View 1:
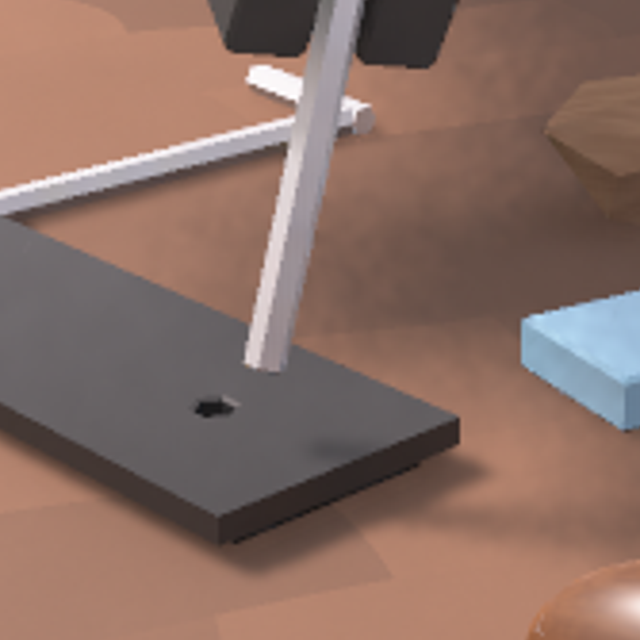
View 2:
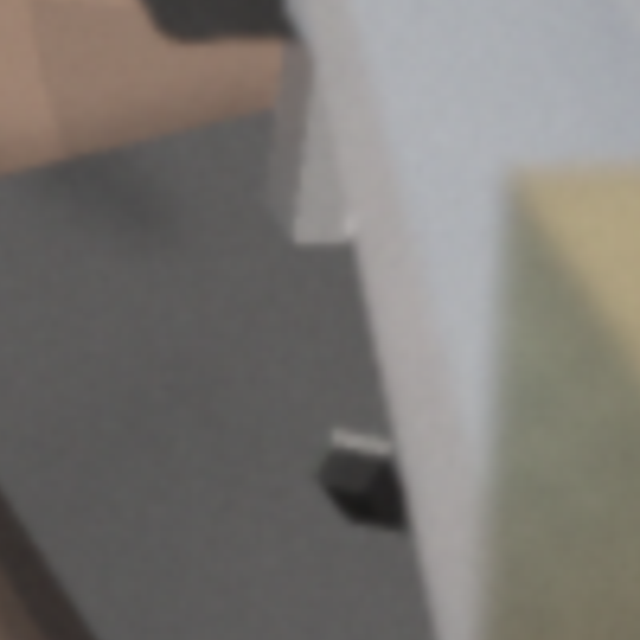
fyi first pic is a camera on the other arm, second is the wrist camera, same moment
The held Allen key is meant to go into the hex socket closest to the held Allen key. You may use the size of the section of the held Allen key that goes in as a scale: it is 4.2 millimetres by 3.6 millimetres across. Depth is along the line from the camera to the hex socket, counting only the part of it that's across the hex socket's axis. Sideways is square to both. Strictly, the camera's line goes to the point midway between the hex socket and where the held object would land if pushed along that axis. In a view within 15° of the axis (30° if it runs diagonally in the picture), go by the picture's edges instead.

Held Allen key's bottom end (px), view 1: [263, 368]
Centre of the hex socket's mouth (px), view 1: [214, 406]
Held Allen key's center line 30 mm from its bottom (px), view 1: [331, 52]
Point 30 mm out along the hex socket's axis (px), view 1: [201, 111]
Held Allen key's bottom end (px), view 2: [314, 208]
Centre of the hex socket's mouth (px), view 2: [369, 481]
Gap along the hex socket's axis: 7.0 mm
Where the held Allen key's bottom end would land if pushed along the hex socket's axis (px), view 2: [260, 315]
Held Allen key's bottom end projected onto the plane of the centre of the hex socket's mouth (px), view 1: [265, 435]
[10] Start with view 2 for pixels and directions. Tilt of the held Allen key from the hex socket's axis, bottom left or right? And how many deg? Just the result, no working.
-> Right, 9 degrees
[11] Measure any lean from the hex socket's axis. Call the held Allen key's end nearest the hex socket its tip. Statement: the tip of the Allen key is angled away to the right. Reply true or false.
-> true
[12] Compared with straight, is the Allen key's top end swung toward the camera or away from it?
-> The top end is swung toward the camera.
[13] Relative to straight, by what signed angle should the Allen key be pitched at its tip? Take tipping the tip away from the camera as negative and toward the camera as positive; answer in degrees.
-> +16°
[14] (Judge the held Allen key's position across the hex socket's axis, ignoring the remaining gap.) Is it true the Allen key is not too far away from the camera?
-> No
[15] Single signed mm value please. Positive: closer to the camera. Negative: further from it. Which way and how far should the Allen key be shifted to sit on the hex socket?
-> 5.3
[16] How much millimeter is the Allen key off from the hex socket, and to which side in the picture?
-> 6.9 mm to the left
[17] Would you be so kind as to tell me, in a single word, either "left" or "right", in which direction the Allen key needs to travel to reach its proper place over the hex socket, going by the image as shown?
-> right
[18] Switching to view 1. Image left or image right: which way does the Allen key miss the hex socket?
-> Image right
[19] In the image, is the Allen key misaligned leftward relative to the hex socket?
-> No
